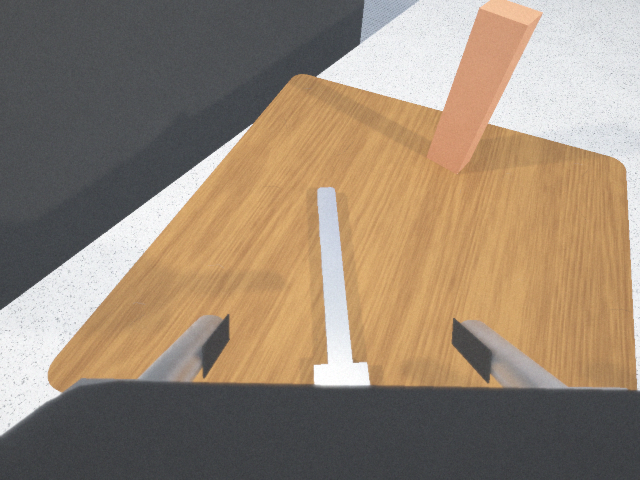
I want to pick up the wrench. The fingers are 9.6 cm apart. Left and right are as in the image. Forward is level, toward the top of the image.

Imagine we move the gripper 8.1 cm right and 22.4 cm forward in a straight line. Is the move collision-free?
No
